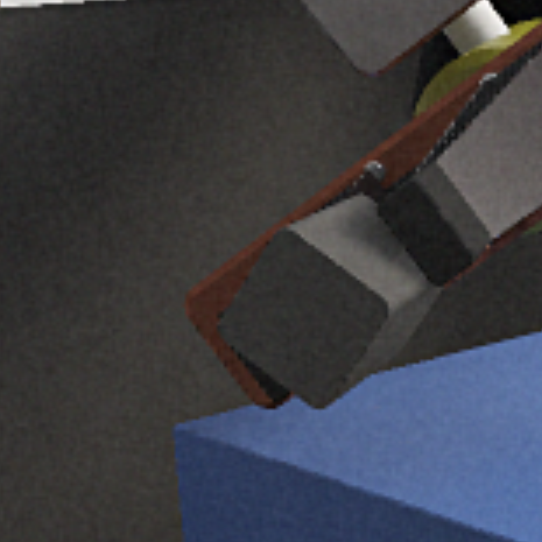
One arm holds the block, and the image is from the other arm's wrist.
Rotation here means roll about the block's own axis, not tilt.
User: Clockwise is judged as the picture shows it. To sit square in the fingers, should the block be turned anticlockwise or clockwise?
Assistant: Clockwise
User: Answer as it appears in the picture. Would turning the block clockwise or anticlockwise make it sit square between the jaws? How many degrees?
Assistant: Clockwise, 19°
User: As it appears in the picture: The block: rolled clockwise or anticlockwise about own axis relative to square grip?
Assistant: Anticlockwise
